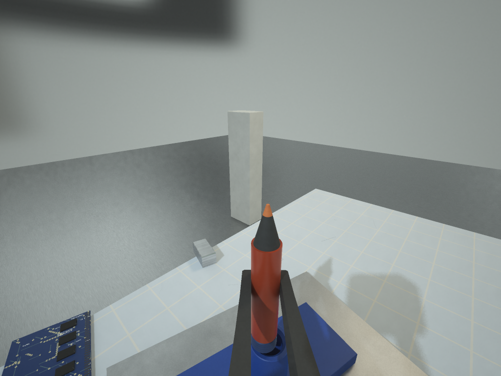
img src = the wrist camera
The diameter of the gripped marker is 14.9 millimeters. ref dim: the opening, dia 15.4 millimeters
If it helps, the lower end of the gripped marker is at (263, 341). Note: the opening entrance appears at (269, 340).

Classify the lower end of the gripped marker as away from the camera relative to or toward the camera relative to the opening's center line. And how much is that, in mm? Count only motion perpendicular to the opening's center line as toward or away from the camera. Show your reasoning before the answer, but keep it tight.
Lower end at (263, 341), opening at (269, 340)
Gap along the axis ≈ 1.2 mm
Pushed straight in, it lands at (263, 342)
Its miss has a component of 3.0 px toward the camera
Scale that way ≈ 1.68 px/mm
Offset = 3.0 / 1.68 = 1.8 mm
Final answer: Toward, 1.8 mm
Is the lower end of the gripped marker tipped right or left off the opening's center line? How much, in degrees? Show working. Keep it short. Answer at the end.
Lower end at (263, 341)
50 mm back along its center line: (265, 272)
If it were straight, that would be at (265, 272)
The difference has a component of 0.0 px right
At about 2.0 px/mm, that's 0.0 / 2.0 = 0.0 mm
Its top leans asin(0.0 / 50) = 0° that way
Final answer: 0°
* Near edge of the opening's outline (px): (269, 353)
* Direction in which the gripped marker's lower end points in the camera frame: [0.00, 0.93, 0.37]
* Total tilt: 0°
